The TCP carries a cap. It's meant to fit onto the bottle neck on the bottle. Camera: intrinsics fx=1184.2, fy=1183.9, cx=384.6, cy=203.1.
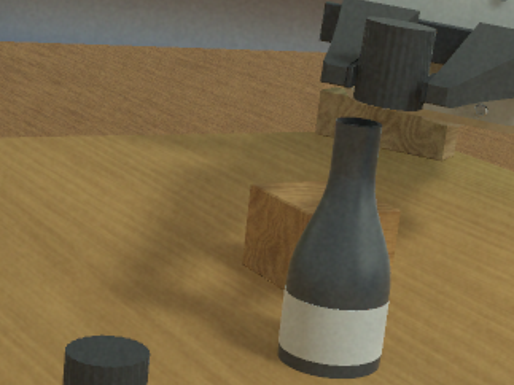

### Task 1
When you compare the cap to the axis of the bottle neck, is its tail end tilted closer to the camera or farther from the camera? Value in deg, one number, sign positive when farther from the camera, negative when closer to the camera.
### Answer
0
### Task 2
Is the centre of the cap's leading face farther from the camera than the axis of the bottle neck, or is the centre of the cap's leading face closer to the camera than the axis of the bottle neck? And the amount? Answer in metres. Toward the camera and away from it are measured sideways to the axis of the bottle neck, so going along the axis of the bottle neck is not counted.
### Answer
Unclear from this view: somewhere between 0.0120 m closer and 0.0020 m closer. A closer look or another angle would help.
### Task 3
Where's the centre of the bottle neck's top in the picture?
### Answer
(359, 121)
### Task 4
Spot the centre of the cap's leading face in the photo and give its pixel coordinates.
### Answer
(387, 103)
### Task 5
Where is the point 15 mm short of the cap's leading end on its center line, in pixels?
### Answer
(397, 47)
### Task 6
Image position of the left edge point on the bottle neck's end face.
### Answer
(336, 118)
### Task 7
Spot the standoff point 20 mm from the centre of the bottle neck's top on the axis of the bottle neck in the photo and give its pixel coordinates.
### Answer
(369, 48)
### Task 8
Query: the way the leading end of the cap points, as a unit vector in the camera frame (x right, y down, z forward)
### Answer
[-0.17, 0.96, 0.24]
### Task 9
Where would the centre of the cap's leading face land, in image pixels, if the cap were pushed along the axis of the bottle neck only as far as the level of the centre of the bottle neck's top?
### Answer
(384, 127)
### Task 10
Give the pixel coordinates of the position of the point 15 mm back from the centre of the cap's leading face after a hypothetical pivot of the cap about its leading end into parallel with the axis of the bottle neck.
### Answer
(395, 47)
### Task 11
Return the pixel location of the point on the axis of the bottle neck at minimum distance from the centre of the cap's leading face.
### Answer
(362, 97)
